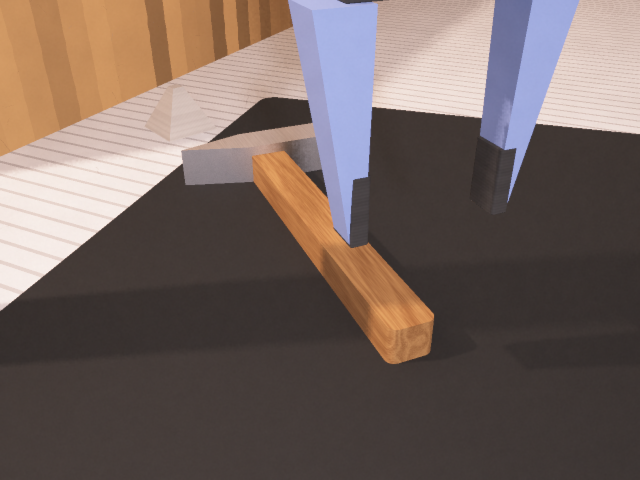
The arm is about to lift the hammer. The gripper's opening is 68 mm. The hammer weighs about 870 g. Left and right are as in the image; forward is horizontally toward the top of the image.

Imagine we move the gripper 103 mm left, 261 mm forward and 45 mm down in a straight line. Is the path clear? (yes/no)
yes
